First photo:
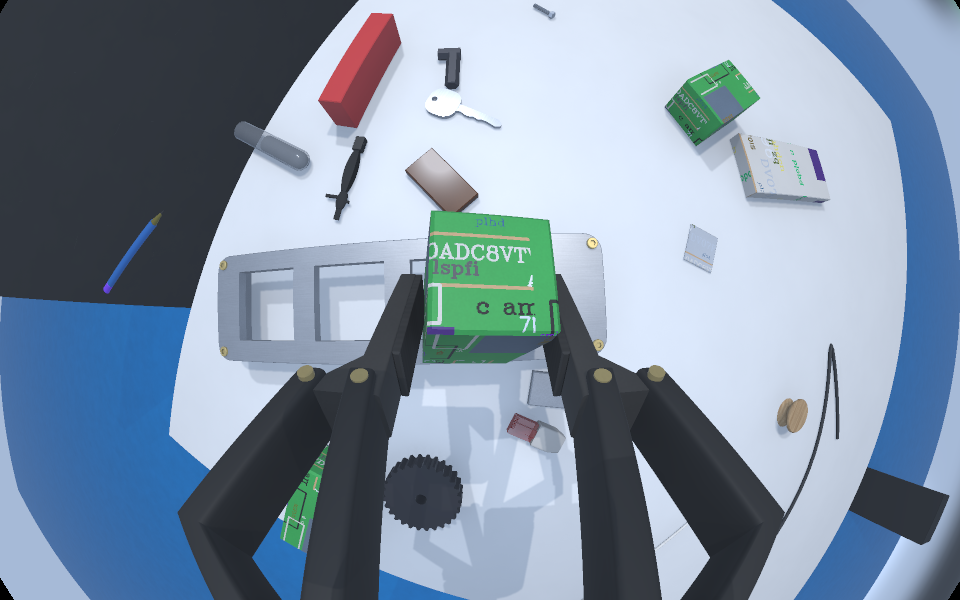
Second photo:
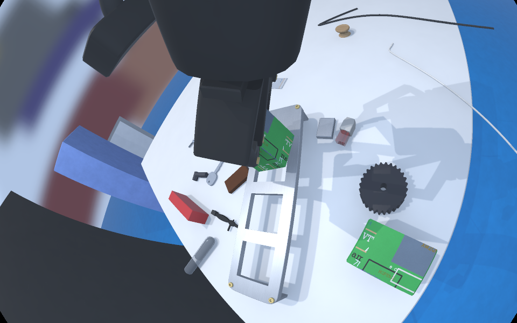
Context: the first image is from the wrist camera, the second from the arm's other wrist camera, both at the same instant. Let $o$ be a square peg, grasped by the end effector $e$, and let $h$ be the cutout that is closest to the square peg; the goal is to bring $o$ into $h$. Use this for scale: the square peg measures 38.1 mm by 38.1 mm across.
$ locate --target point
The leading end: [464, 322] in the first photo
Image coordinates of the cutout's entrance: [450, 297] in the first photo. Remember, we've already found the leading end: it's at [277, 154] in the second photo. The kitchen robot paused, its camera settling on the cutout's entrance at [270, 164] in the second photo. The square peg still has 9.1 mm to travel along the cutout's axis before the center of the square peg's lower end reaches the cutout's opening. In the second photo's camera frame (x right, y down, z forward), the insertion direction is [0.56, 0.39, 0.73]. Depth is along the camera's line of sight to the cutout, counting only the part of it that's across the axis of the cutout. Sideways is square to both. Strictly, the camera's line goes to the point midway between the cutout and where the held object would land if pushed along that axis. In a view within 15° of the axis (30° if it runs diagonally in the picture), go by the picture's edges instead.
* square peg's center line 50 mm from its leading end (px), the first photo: [485, 286]
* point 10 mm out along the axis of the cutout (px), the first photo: [448, 296]
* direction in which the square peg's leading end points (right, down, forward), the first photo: [-0.18, 0.31, 0.93]
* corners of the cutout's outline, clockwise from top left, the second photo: [259, 150], [288, 146], [284, 181], [253, 181]
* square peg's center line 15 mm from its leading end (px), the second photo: [267, 146]
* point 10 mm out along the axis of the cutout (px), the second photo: [266, 160]
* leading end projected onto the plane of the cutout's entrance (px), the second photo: [281, 158]
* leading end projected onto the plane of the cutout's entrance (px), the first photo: [465, 322]
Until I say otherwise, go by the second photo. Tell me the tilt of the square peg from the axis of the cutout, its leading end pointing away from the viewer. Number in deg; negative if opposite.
-18.3
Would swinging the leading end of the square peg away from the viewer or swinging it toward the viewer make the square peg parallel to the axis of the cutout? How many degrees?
away, 18.3°
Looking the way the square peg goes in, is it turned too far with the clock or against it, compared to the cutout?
With it
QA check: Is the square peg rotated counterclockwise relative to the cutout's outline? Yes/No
No
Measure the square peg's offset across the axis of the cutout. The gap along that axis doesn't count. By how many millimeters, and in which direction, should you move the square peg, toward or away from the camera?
6.0 mm away from the camera
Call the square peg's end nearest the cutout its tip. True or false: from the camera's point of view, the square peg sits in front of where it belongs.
True
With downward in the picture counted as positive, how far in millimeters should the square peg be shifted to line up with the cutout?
+12.5 mm
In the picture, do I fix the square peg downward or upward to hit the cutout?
Fix it downward in the picture.
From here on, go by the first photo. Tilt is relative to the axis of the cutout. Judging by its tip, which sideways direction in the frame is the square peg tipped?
Left
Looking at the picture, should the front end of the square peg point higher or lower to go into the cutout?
higher
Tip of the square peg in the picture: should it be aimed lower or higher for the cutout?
higher
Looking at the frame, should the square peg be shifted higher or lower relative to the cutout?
Higher
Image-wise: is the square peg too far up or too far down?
Too far down
